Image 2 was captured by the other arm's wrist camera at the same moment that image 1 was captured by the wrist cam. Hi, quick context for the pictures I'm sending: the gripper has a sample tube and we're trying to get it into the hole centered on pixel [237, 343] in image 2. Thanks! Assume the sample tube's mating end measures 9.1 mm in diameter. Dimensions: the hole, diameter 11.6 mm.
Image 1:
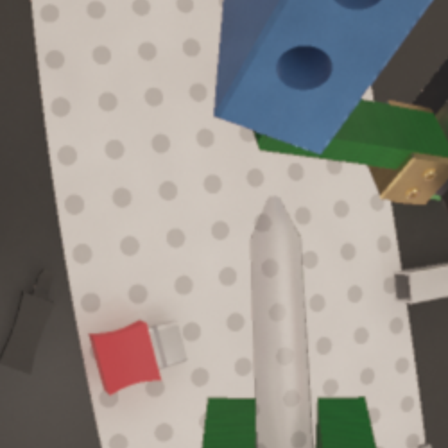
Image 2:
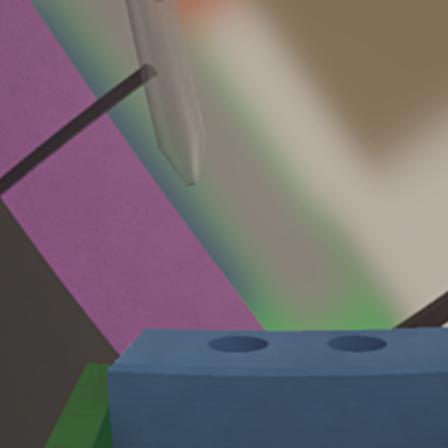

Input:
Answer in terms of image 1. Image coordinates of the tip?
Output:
x=273, y=198

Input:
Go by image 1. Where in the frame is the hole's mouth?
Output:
x=304, y=68

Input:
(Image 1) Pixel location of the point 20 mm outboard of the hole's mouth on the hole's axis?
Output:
x=308, y=134

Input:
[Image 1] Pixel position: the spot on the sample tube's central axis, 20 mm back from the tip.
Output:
x=278, y=303

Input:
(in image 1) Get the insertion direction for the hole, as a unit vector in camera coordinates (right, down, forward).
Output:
[0.00, -0.71, 0.70]

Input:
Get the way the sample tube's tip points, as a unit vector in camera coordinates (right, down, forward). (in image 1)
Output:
[-0.04, -0.87, 0.50]

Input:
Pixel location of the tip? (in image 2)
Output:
x=191, y=184

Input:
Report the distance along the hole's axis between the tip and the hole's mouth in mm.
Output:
30.0 mm

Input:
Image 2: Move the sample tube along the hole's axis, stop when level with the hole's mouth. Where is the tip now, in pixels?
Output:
x=194, y=338

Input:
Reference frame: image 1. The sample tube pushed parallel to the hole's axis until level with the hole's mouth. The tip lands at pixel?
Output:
x=272, y=93

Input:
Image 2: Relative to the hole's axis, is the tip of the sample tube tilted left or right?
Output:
right

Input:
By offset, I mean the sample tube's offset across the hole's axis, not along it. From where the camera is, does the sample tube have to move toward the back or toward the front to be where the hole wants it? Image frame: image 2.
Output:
front

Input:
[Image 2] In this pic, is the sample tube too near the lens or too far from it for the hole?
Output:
Too far

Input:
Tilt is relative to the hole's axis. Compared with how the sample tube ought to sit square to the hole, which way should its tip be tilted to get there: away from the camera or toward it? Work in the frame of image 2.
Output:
Toward it

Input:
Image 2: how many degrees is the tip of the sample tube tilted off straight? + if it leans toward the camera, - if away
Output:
-6.7°
